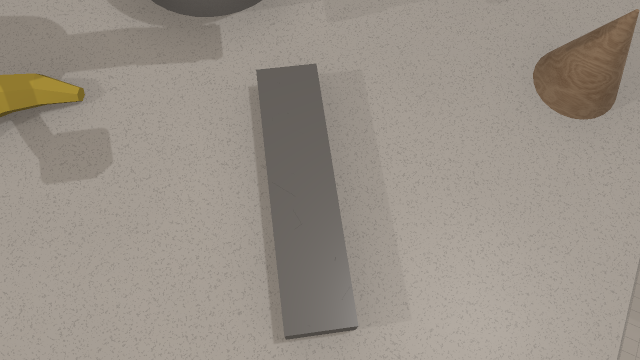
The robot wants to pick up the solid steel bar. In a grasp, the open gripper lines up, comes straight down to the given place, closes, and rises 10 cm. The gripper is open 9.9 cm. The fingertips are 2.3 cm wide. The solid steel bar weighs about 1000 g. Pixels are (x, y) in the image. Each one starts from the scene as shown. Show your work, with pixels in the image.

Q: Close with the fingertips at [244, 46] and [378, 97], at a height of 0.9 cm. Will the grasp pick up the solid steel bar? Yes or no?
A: Way in: clear.
The fingers overlap it by 1.0 cm from their tips.
They meet a corner or a slope.
That's too steep for friction to hold.
Answer: No

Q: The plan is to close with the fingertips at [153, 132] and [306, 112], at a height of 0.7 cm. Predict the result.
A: Way in: a finger hits the solid steel bar at [310, 120].
Answer: A finger hits the solid steel bar on the way in.
